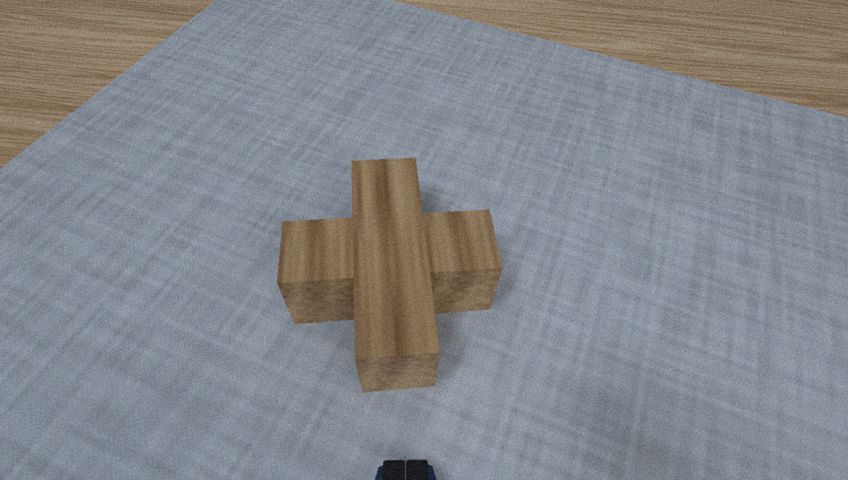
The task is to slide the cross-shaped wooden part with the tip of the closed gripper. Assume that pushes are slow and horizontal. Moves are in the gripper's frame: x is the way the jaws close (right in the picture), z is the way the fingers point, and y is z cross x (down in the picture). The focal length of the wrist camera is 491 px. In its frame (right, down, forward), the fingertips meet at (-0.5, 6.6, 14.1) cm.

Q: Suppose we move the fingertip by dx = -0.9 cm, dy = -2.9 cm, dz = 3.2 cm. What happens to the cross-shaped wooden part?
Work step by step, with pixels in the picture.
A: The push goes from (405, 469) to (377, 330).
In the picture, it goes mostly up.
The center of mass is at (390, 267). Projected to the push's height, it's at (391, 281).
The push's line passes left of the center of mass.
Pushing up, left of the center of mass, turns it clockwise.
Answer: It slides, and turns clockwise by about 5° (seen from above).

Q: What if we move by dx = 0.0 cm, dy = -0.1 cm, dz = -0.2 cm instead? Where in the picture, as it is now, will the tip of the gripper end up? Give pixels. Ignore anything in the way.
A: (405, 471)
